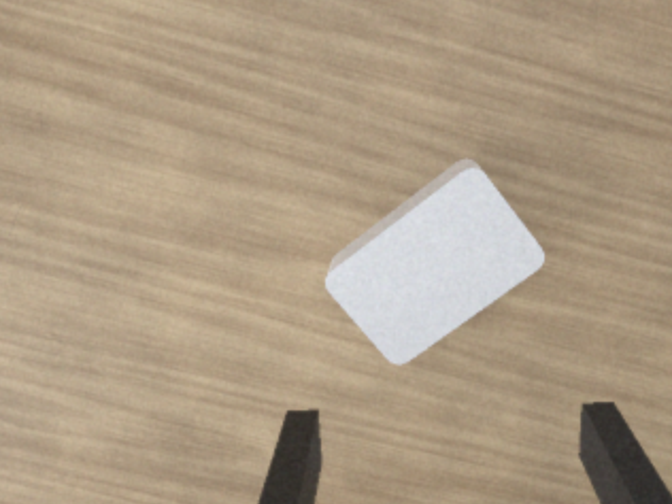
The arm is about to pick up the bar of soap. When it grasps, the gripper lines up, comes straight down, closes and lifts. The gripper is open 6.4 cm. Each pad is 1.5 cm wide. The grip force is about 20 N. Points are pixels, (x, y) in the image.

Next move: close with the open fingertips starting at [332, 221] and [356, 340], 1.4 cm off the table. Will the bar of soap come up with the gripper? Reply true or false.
false
